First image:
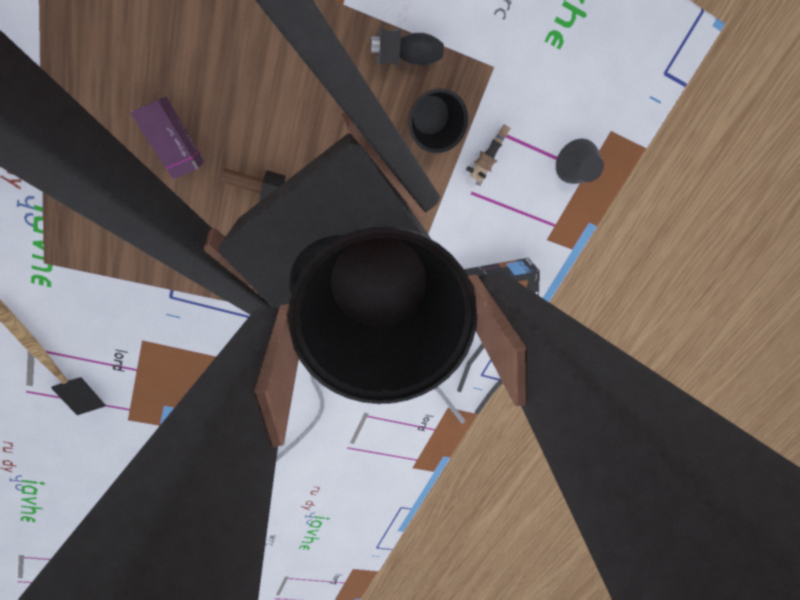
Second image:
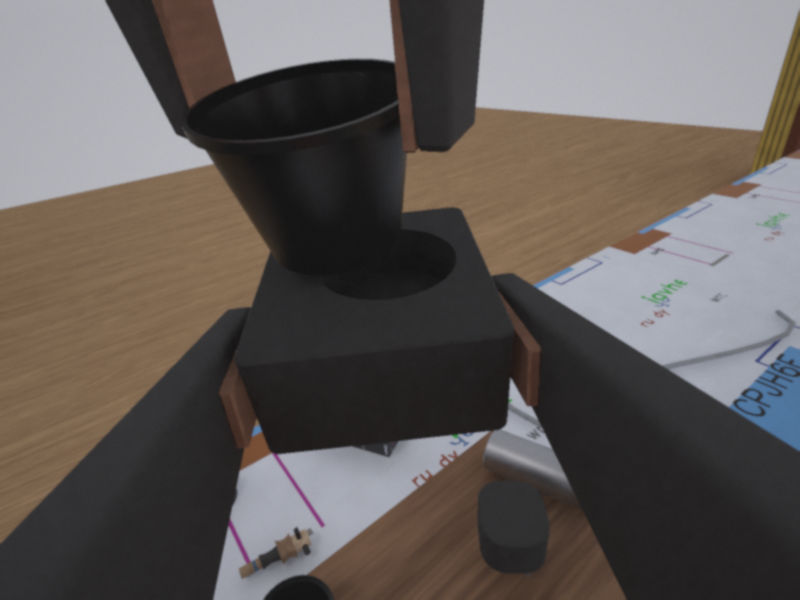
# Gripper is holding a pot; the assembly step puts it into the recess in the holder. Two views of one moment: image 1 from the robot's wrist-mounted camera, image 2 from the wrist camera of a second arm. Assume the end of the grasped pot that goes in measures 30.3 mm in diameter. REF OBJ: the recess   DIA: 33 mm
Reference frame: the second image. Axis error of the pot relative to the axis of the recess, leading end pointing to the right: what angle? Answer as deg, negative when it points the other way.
3.0

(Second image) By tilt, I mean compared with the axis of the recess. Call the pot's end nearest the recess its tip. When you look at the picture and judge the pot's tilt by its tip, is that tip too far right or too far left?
The tip is too far right.

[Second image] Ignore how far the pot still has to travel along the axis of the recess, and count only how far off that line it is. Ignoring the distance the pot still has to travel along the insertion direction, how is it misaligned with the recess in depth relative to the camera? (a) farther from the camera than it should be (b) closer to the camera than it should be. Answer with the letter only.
a

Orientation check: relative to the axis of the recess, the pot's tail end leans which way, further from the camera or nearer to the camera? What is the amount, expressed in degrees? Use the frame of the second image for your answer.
nearer, 6.0 degrees

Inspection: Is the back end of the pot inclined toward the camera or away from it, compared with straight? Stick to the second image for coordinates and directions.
The back end is inclined 6.0° toward the camera.
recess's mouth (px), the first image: (342, 285)
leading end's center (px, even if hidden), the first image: (378, 282)
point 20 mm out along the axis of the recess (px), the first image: (342, 315)
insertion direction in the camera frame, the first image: [-0.10, -0.46, 0.88]
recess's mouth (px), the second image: (386, 260)
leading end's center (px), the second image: (336, 235)
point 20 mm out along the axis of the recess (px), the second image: (376, 177)
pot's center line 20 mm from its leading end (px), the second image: (316, 153)
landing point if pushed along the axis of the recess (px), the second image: (340, 257)
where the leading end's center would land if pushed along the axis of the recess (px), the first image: (377, 274)
